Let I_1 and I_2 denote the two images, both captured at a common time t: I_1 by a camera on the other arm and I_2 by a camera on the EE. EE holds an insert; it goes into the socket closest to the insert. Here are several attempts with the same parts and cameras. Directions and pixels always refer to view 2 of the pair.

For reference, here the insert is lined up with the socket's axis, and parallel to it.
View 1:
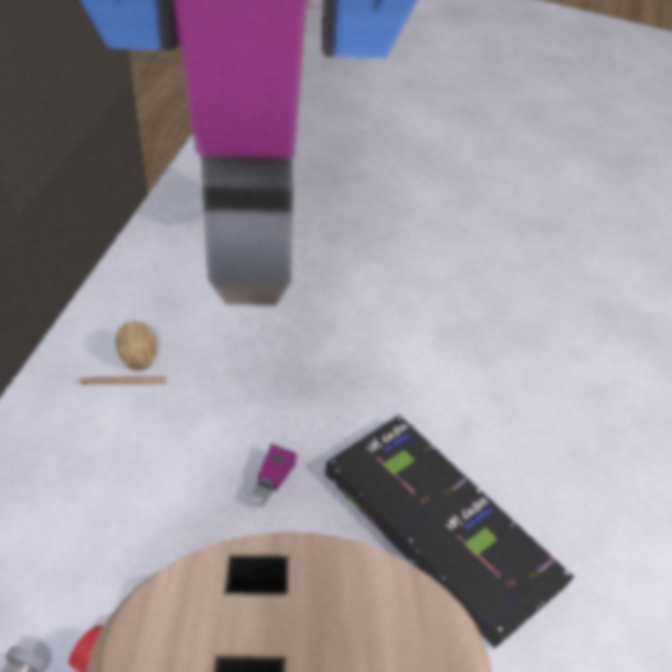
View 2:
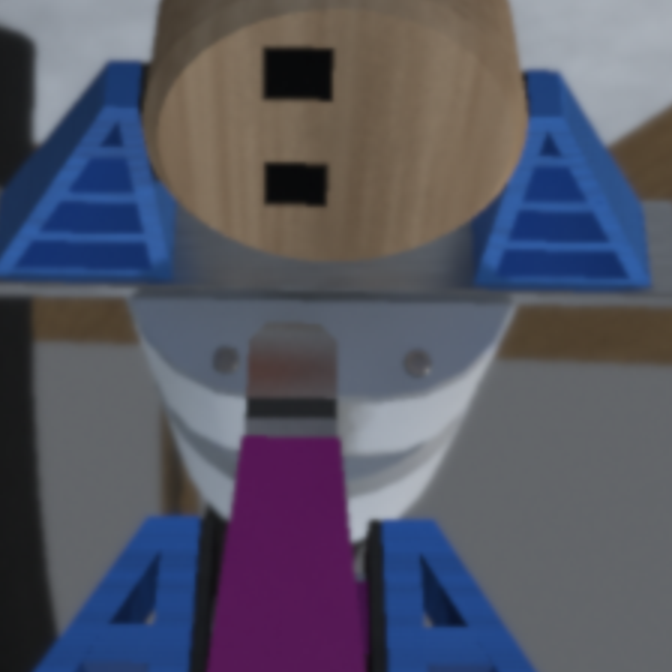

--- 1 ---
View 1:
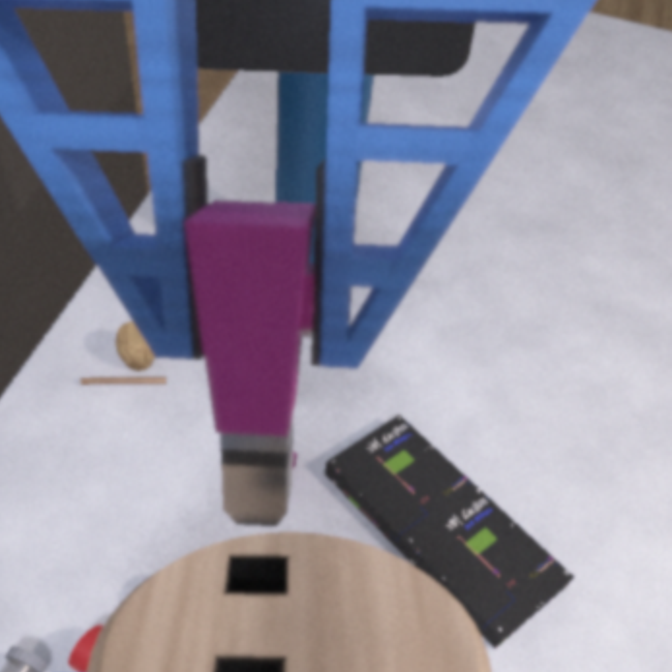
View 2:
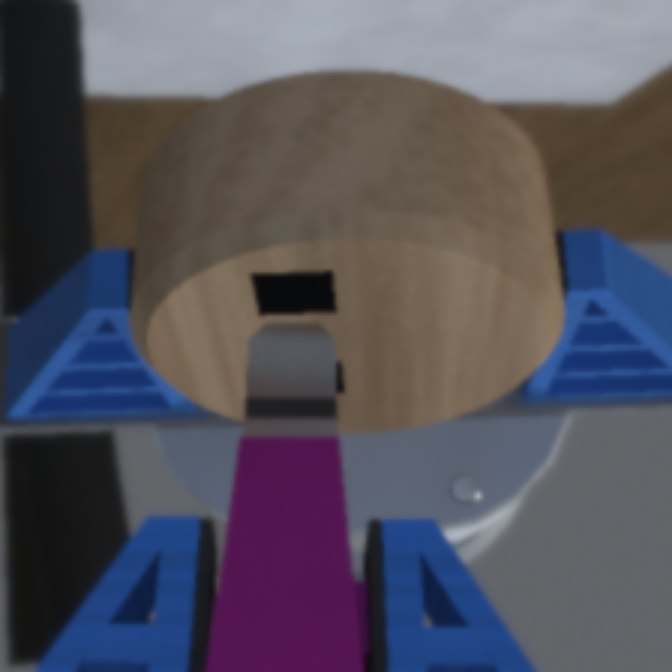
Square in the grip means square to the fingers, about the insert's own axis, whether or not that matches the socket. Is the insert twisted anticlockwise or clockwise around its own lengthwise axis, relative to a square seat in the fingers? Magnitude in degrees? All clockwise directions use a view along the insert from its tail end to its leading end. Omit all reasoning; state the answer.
Anticlockwise, 1 degree
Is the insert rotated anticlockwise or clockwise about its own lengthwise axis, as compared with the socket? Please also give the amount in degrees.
Clockwise, 4 degrees
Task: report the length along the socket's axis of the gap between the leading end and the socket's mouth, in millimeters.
7.6 mm

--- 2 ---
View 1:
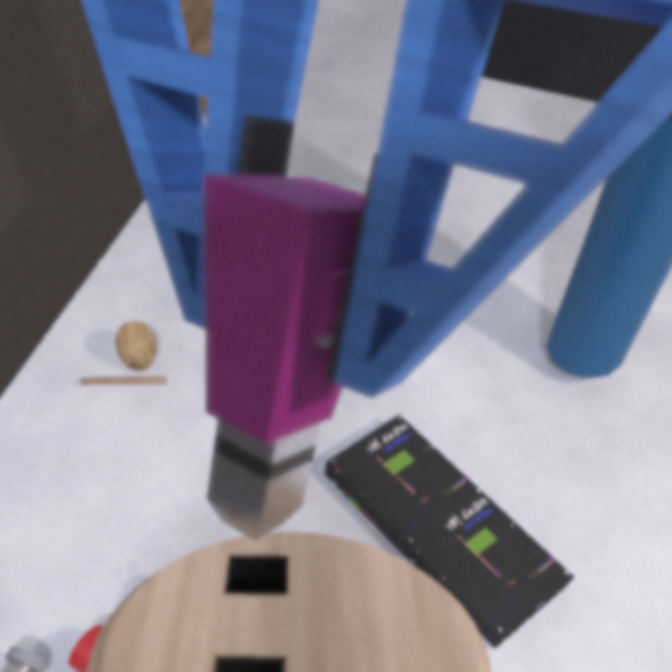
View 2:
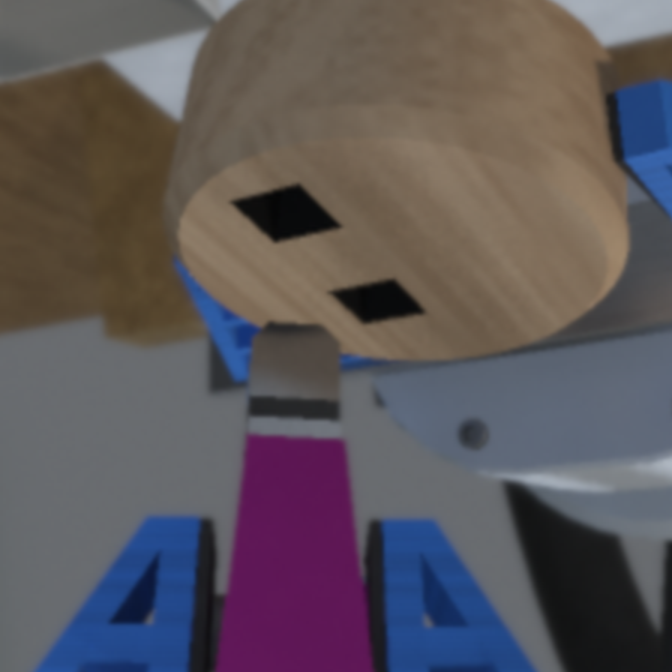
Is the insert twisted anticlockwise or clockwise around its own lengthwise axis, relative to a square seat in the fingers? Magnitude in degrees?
Clockwise, 5 degrees
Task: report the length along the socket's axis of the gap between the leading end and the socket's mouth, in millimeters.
12.3 mm

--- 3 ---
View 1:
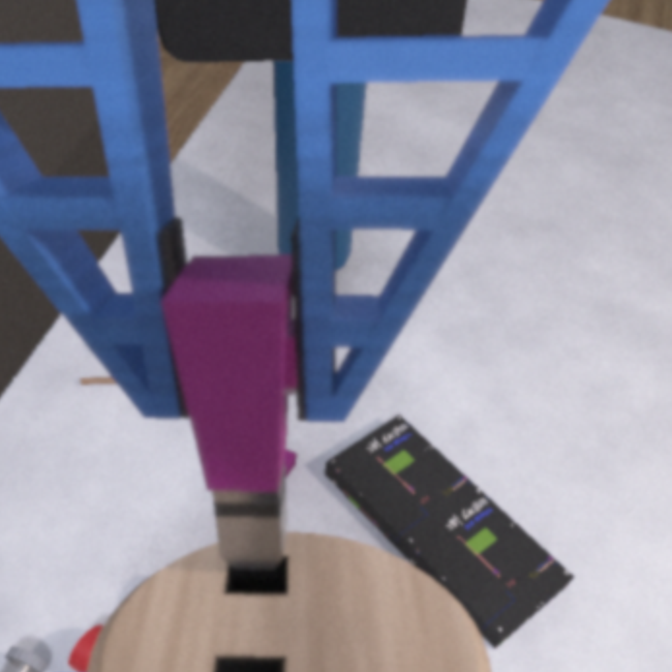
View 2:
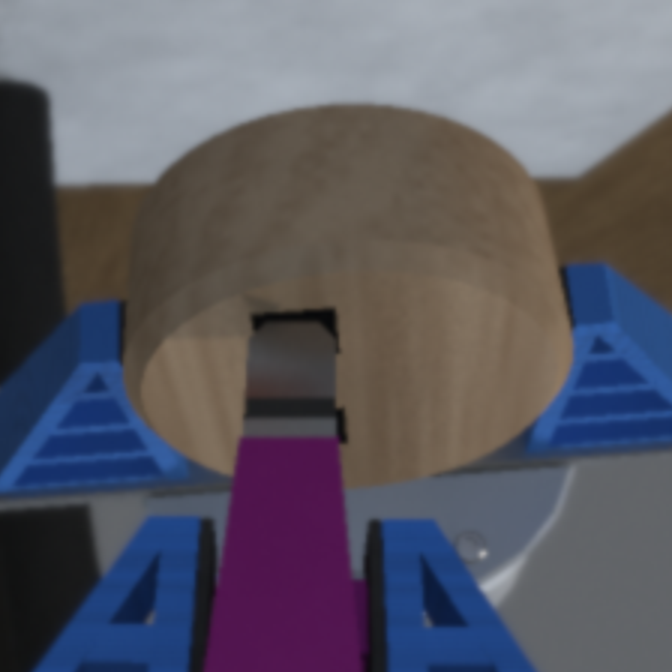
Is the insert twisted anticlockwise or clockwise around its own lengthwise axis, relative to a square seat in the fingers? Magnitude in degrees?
Anticlockwise, 2 degrees
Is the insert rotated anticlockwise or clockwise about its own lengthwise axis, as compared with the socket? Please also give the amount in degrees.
Clockwise, 3 degrees
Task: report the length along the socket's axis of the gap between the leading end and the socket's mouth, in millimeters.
1.7 mm
